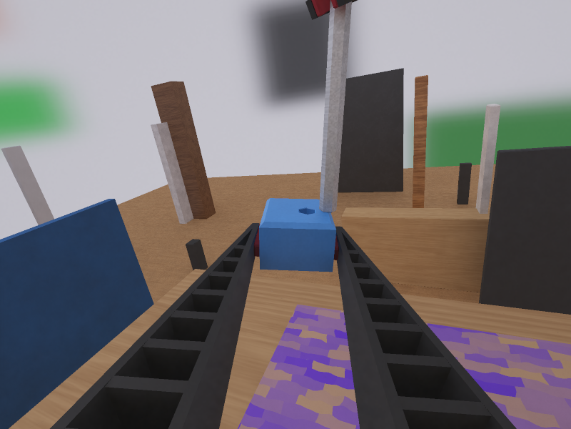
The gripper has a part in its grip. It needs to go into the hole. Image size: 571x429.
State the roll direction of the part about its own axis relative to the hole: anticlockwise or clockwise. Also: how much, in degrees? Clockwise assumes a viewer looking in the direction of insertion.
20 deg anticlockwise
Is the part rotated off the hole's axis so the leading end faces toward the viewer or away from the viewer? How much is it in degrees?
3 deg toward
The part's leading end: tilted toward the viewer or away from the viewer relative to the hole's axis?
toward
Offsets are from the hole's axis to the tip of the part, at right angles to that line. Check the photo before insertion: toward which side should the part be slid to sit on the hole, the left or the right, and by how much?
The left, 6.7 mm
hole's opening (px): [307, 210]
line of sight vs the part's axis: 72 deg
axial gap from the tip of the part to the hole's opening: 0.3 mm
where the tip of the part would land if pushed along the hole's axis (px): [327, 211]
